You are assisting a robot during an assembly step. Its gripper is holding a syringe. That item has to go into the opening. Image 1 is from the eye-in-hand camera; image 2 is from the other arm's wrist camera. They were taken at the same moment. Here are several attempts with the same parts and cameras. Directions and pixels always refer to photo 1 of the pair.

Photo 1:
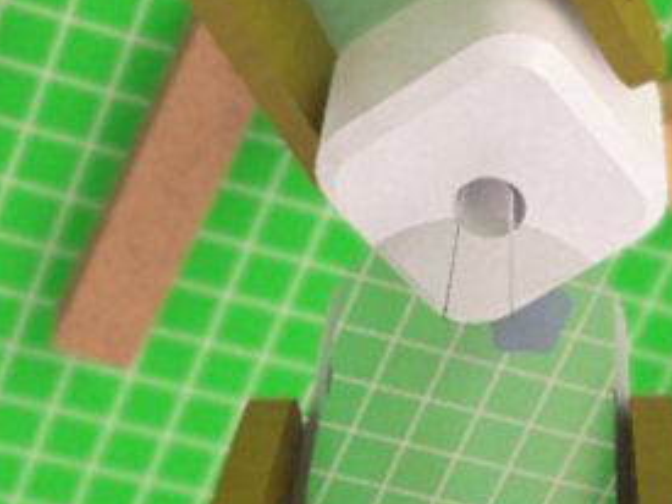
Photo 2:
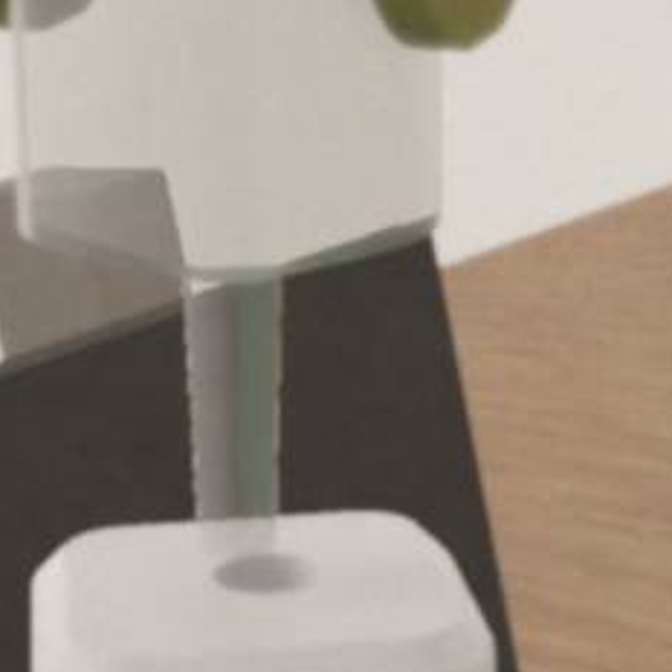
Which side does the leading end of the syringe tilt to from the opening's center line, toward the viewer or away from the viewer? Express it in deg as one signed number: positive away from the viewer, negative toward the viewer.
0
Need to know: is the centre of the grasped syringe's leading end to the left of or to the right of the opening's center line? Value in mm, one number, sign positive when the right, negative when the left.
-0.2
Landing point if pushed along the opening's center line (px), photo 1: (488, 177)

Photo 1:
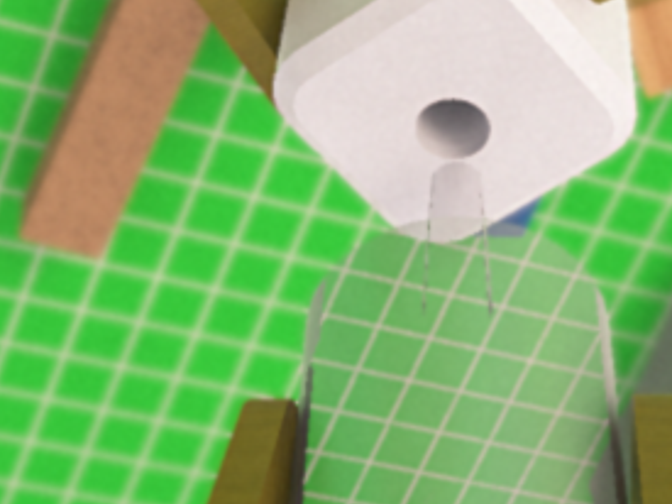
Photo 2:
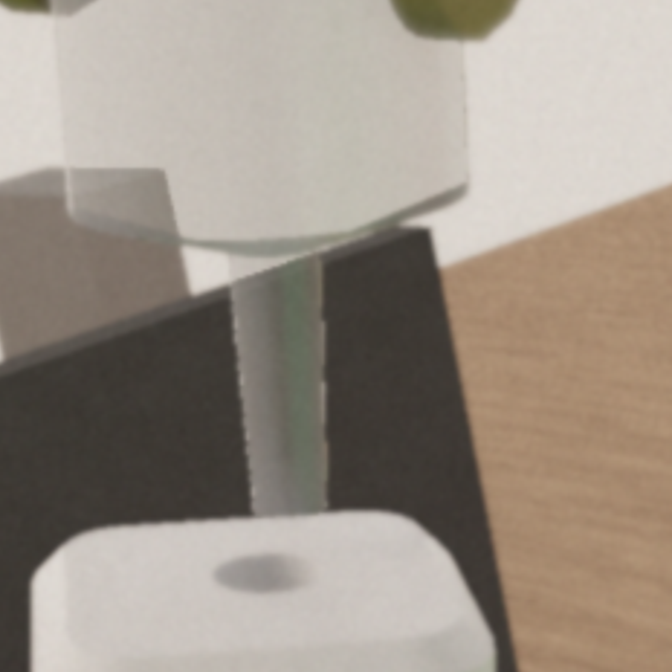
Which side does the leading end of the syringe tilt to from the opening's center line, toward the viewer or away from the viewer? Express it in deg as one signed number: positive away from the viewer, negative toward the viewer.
1
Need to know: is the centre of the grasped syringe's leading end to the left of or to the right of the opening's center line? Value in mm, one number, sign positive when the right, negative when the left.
0.5
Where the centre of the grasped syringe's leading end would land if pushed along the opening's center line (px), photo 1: (457, 160)

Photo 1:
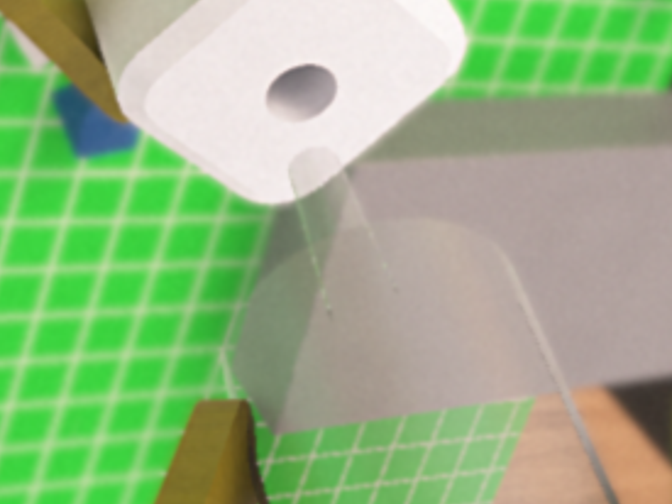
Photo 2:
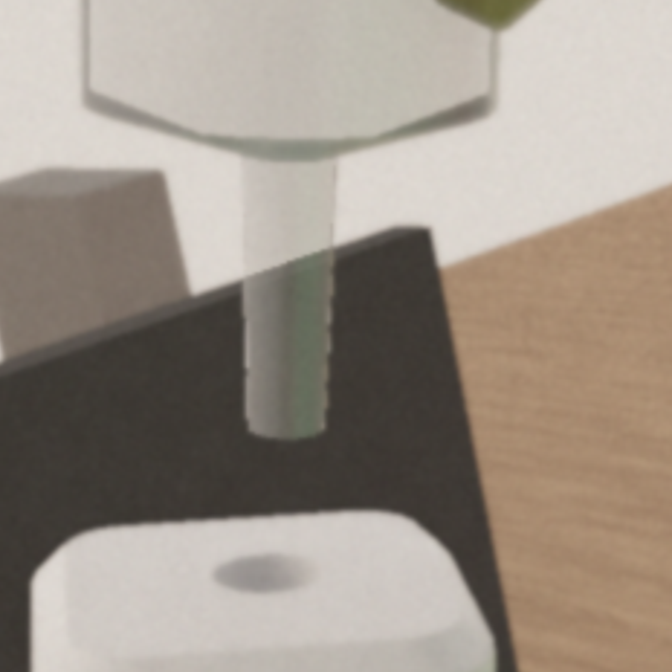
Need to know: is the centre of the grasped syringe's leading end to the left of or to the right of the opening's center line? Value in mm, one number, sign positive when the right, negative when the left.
-1.5
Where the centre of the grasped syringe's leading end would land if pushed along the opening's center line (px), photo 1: (284, 97)
